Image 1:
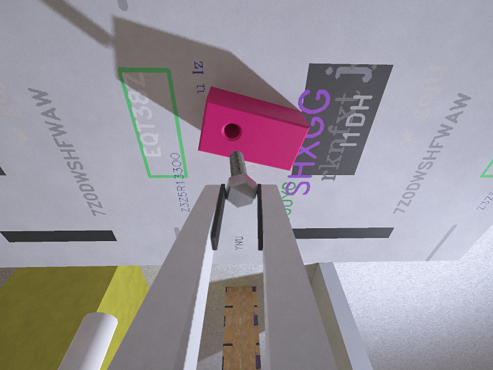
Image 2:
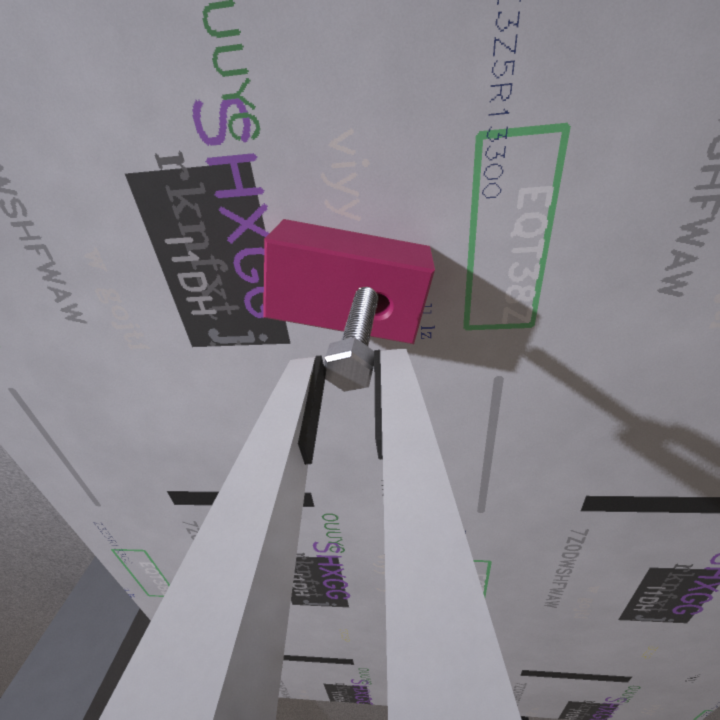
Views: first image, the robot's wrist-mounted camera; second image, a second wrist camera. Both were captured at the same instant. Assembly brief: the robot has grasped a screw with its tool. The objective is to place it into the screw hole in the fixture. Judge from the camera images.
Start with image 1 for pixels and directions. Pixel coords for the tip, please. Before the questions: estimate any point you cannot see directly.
x=236, y=156
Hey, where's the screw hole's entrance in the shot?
x=231, y=131
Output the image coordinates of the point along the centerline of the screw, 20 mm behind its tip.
x=238, y=173
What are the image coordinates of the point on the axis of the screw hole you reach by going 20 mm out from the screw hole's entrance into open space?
x=230, y=148
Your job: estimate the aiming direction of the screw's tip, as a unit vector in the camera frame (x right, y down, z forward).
[-0.10, -0.53, 0.84]
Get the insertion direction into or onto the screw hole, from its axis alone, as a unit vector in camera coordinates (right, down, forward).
[-0.03, -0.61, 0.79]
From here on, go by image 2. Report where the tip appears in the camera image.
x=366, y=296
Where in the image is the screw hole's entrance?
x=377, y=306
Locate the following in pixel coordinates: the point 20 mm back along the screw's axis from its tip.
x=357, y=331
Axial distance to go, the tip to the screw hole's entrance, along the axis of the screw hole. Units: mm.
12.0 mm
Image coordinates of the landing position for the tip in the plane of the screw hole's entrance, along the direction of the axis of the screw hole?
x=368, y=282
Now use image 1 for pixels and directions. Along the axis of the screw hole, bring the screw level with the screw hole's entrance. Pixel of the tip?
x=236, y=146
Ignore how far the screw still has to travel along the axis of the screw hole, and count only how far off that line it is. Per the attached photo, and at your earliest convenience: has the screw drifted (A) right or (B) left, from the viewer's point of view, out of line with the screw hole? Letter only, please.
A
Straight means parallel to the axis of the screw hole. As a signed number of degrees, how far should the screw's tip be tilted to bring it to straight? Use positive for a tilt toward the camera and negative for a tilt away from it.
+6°
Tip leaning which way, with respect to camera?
Away from the camera.
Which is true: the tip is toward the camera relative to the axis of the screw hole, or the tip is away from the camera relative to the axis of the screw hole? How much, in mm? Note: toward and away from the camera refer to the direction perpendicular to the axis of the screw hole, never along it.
9.4 mm away
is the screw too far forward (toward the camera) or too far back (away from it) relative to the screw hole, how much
too far back, 9.4 mm
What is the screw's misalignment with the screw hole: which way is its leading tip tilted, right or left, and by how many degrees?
Left, 4 degrees
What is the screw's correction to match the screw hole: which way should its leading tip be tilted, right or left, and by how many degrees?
Right, 4 degrees
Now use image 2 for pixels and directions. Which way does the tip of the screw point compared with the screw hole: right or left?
Right
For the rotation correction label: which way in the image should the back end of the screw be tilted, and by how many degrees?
Right, 3°
